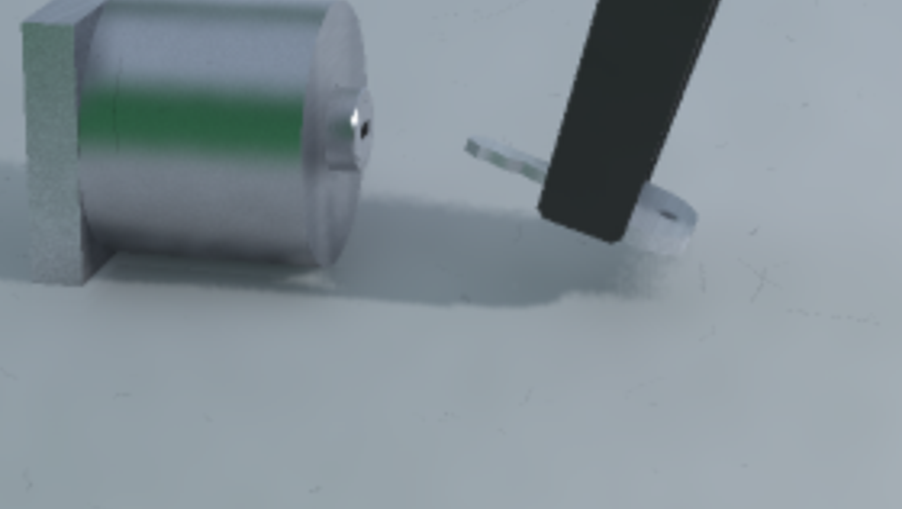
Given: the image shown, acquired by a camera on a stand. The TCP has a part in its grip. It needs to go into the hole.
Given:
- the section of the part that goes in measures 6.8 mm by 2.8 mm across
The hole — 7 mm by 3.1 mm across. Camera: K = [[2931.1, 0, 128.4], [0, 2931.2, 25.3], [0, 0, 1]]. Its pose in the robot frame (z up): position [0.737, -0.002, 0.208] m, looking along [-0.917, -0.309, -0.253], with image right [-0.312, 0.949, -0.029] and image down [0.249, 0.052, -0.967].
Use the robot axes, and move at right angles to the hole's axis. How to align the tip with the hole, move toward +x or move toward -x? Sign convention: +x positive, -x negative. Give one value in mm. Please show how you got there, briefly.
Move toward the bottom of the picture ≈ -1.1 mm, along [0.30, 0.00, -0.95]
Move further from the camera ≈ 9.5 mm, along [-0.95, 0.00, -0.30]
x: -1.1 × 0.3 + 9.5 × -0.95 = -9.4 mm
Final answer: -9.4

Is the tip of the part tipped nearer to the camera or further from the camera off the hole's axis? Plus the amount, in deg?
6 degrees nearer

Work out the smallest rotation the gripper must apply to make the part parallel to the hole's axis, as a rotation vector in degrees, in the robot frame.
[19, 0, 0]

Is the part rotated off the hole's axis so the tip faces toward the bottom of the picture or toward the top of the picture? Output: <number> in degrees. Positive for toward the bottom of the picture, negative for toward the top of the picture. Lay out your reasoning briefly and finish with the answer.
Tip at (467, 142)
30 mm back along its center line: (605, 198)
If it were straight, that would be at (614, 152)
The difference has a component of 47.6 px toward the bottom of the picture
At about 4.96 px/mm, that's 47.6 / 4.96 = 9.6 mm
Its tail end leans asin(9.6 / 30) = 19° that way, so its tip points toward the top of the picture
Final answer: -19

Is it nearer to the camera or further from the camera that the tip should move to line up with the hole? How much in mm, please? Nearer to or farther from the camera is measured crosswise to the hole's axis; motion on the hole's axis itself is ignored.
Unclear from this view: somewhere between 1.0 mm further and 13.0 mm further. A closer look or another angle would help.

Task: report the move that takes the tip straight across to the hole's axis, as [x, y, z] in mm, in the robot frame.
[-9.4, 0.0, -1.8]

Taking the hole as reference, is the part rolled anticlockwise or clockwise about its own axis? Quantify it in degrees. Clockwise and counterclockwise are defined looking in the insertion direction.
Hard to tell from this view: probably between 35 degrees clockwise and 10 degrees anticlockwise. A closer look or another angle would help.
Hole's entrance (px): (364, 130)
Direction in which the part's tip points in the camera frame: [-0.90, -0.37, 0.21]
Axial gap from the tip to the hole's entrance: 24.0 mm
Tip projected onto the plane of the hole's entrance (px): (353, 134)
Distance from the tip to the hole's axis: 9.5 mm
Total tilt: 19 degrees
